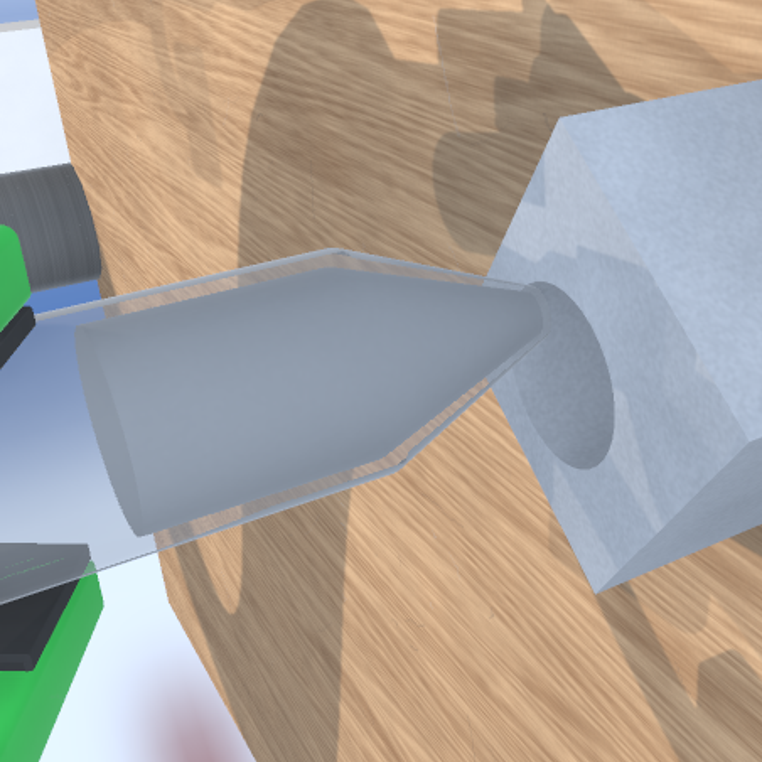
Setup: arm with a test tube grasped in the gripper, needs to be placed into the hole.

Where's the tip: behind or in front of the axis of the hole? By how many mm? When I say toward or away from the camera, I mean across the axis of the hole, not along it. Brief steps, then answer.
Tip at [537, 312], hole at [558, 376]
Gap along the axis ≈ 7.8 mm
Pushed straight in, it lands at [597, 295]
Its miss has a component of 60.2 px toward the viewer
Scale that way ≈ 4.27 px/mm
Offset = 60.2 / 4.27 = 14.1 mm
=> 14.1 mm in front
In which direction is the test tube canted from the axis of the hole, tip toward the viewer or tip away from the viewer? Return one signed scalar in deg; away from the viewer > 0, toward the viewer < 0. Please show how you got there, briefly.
Tip at [537, 312]
50 mm back along its center line: [48, 448]
If it were straight, that would be at [48, 448]
The difference has a component of 0.0 px toward the viewer
At about 0.99 px/mm, that's 0.0 / 0.99 = 0.0 mm
Its rear end leans asin(0.0 / 50) = 0° that way
=> 0
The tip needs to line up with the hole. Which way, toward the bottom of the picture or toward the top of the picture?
down
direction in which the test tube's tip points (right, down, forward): [0.85, -0.26, 0.46]
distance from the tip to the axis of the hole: 16.1 mm
